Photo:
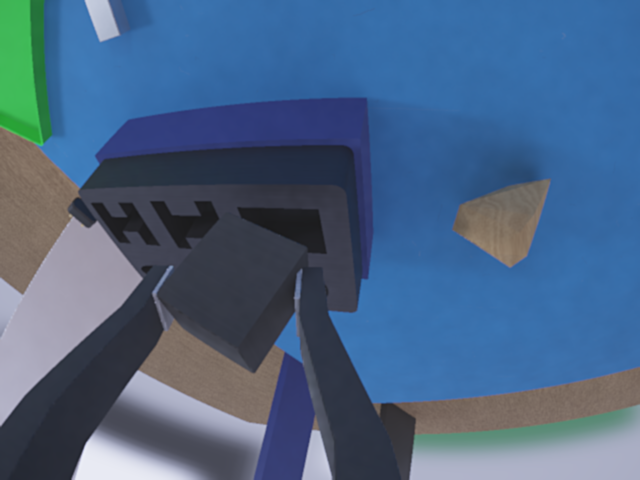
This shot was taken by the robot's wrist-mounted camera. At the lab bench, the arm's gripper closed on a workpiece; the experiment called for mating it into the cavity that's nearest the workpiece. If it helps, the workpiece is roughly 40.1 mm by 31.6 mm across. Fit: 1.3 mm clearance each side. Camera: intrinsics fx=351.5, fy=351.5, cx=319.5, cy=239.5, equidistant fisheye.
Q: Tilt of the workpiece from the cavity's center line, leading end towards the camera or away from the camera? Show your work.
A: If it were straight, the workpiece would be seen about 55° from end-on
It's seen about 64° from end-on
Its back end leans 64 - 55 = 9° away from the camera, so its leading end points towards the camera
So: towards
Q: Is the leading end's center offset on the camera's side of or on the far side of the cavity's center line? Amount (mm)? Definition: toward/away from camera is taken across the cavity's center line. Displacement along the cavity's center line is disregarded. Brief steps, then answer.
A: Leading end at [269, 250], cavity at [283, 231]
Gap along the axis ≈ 26.1 mm
Pushed straight in, it lands at [284, 208]
Its miss has a component of 21.9 px towards the camera
Scale that way ≈ 1.28 px/mm
Offset = 21.9 / 1.28 = 17.1 mm
So: camera's side, 17.1 mm
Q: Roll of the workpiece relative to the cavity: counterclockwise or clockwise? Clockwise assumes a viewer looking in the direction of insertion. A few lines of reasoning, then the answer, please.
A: Across its leading end, its midline runs from [235, 234] to [308, 268]
Matched to the cavity, that would run from [236, 237] to [307, 265]
So it's rolled about 8° clockwise
So: clockwise
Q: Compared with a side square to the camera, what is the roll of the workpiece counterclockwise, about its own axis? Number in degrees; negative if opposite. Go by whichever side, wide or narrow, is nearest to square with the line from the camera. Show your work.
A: Across its leading end, its midline runs from [235, 234] to [308, 268]
Square to the camera, that would run from [235, 223] to [305, 277]
So it's rolled about 27° counterclockwise
So: 27
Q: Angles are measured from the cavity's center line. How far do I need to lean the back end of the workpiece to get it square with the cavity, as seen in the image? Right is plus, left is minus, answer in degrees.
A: 17°
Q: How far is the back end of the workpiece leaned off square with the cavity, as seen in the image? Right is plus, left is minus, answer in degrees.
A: -17°
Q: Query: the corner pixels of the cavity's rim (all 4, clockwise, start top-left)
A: [236, 207], [318, 209], [327, 254], [254, 249]
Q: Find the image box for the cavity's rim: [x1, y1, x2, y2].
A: [236, 207, 327, 254]
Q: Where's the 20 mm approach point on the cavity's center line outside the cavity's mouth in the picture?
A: [273, 261]
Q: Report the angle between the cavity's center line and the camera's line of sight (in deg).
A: 52°
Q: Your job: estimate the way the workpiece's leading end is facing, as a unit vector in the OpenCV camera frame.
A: [0.48, -0.70, 0.53]
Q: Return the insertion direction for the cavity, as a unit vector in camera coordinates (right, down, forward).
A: [0.18, -0.76, 0.63]
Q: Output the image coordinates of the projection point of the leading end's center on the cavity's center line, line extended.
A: [270, 272]
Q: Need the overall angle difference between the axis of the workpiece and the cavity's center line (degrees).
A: 19°
